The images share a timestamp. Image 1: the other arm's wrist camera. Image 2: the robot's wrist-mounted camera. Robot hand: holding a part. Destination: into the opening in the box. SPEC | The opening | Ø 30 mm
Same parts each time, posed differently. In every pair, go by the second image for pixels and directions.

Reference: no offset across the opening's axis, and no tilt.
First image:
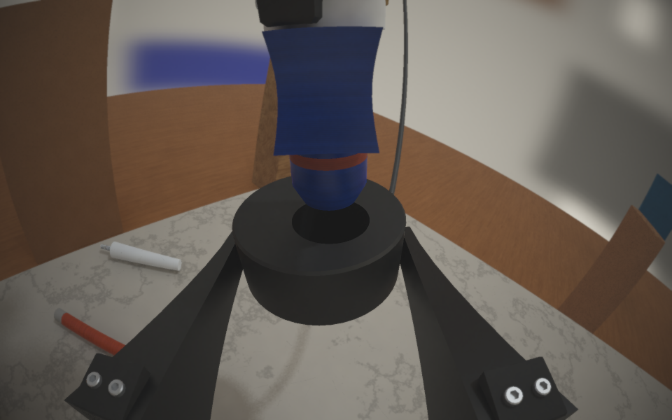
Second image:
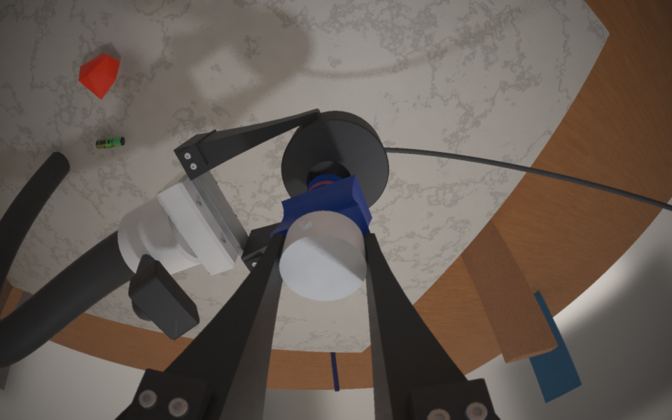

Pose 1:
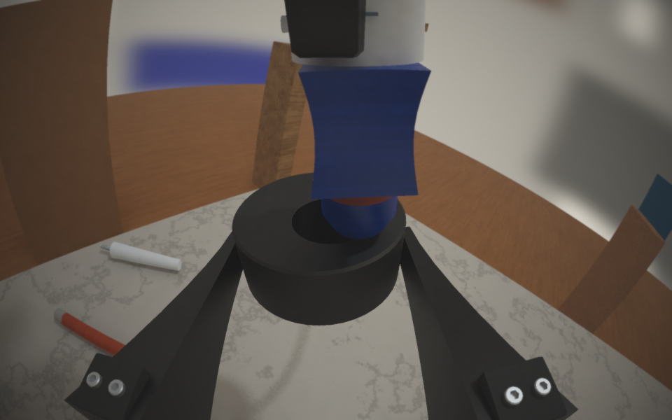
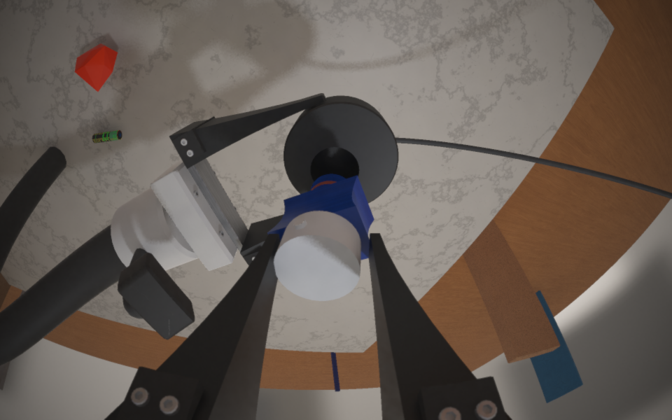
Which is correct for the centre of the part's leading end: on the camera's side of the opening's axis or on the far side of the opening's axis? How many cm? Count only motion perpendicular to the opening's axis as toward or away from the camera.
Far side, 1.2 cm
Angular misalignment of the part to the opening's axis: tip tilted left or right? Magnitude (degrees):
Right, 4°
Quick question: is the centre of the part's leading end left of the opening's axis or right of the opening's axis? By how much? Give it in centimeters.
Left, 0.1 cm
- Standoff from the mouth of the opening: 0.3 cm

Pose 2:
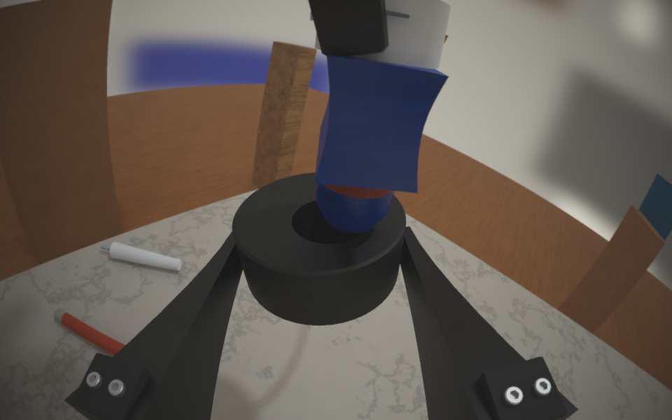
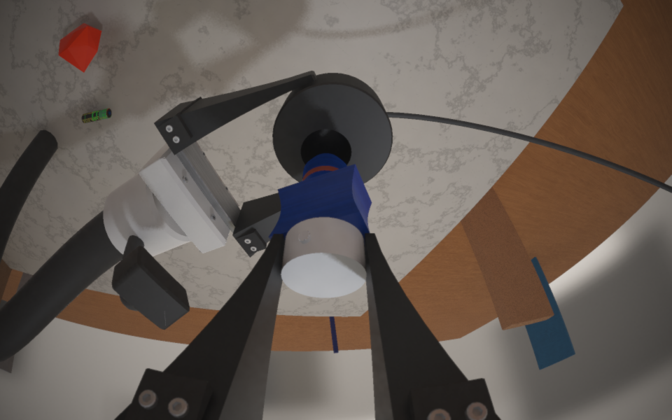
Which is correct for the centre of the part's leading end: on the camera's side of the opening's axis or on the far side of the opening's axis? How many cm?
Far side, 0.8 cm
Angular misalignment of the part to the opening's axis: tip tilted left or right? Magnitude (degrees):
Left, 1°
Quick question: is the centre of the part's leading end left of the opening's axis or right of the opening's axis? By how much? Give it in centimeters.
Right, 0.1 cm
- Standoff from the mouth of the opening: 0.3 cm

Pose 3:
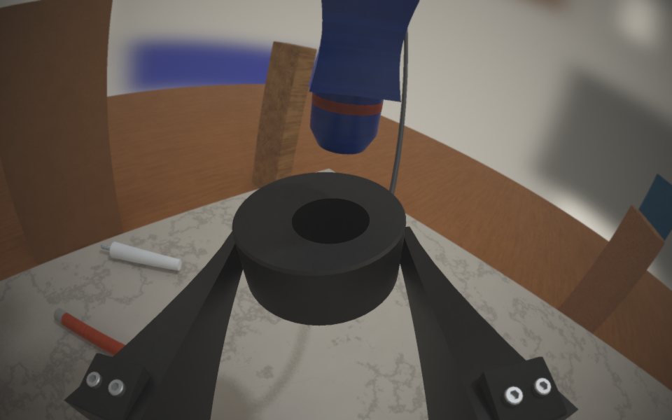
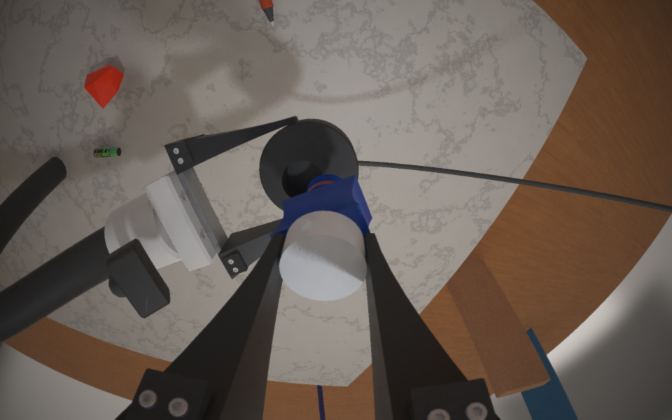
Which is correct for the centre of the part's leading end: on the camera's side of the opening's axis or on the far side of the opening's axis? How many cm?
Camera's side, 0.6 cm
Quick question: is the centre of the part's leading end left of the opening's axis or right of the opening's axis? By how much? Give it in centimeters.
Right, 1.8 cm
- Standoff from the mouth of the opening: 2.4 cm

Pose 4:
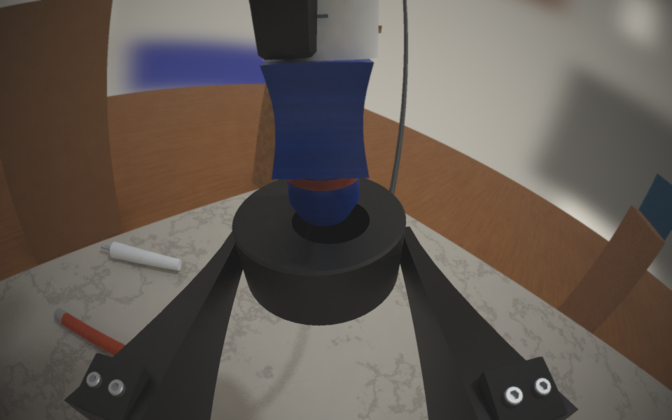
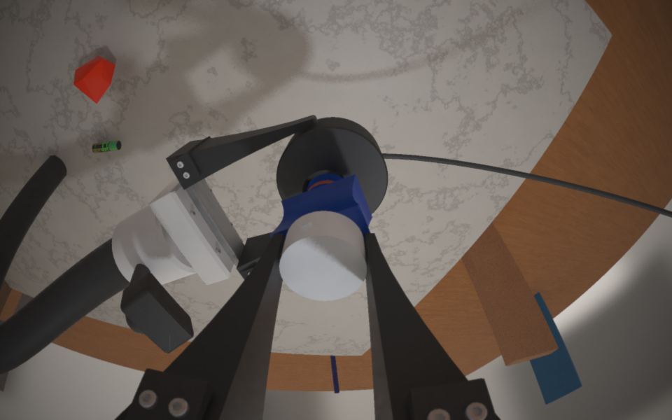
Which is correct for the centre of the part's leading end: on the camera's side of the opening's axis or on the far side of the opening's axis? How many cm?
Camera's side, 0.3 cm
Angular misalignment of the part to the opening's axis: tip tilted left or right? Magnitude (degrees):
0°
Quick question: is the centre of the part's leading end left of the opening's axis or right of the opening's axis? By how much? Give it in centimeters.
Right, 0.2 cm
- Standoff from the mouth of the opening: 0.2 cm
